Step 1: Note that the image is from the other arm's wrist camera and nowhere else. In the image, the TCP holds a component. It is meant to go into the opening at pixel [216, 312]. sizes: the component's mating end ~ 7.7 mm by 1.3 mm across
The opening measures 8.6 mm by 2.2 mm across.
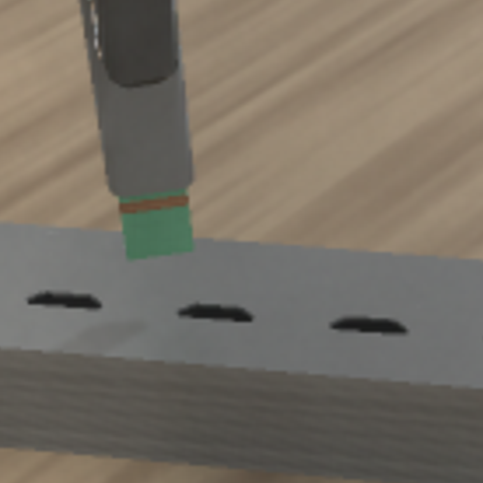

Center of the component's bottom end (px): [160, 252]
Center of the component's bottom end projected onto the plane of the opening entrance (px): [163, 299]
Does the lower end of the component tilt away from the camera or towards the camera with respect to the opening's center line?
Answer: Away
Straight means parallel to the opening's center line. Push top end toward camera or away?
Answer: away
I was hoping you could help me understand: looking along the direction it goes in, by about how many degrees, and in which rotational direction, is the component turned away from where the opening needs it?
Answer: 18° counterclockwise
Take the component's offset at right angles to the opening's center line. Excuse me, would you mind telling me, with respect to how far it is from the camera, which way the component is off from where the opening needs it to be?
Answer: Too far from the camera
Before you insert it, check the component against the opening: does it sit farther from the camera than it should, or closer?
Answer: Farther
